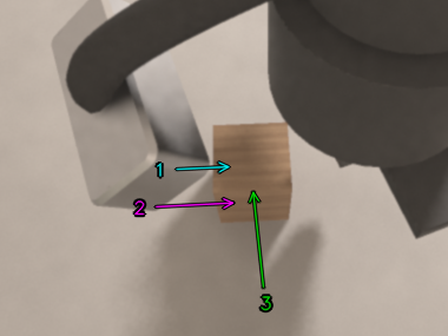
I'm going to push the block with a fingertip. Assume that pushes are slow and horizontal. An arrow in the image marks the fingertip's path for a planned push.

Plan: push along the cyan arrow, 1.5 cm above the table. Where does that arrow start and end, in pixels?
From [176, 169] to [228, 166]

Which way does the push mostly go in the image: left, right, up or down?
right

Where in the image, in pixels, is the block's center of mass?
[252, 174]

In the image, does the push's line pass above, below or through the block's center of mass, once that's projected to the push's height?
Above it

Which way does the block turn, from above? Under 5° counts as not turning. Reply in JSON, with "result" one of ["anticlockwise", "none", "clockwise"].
{"result": "clockwise"}
